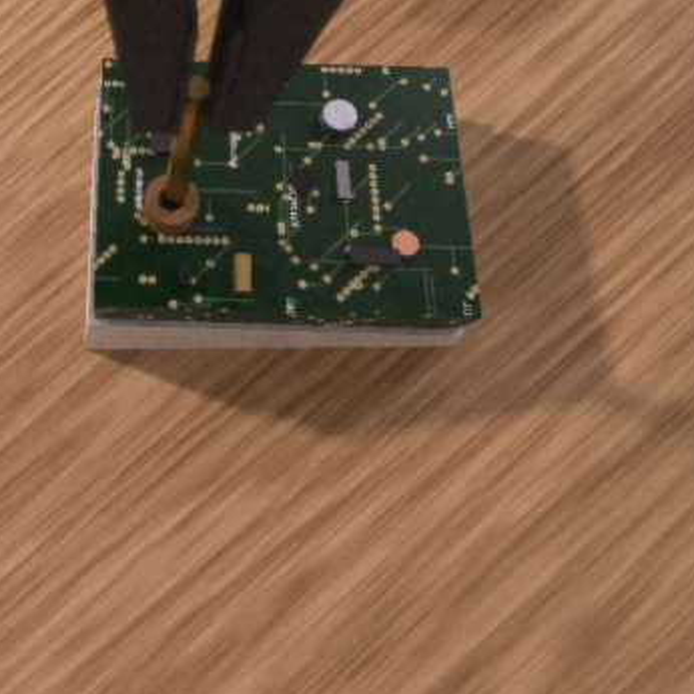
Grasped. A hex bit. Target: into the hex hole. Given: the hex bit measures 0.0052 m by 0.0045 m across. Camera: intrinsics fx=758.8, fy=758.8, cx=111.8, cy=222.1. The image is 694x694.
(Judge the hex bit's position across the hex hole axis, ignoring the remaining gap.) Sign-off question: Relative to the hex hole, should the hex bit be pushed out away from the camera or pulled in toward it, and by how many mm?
In toward the camera, 1.2 mm

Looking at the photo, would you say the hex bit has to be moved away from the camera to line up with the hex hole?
No

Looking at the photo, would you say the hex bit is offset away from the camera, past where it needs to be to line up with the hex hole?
Yes
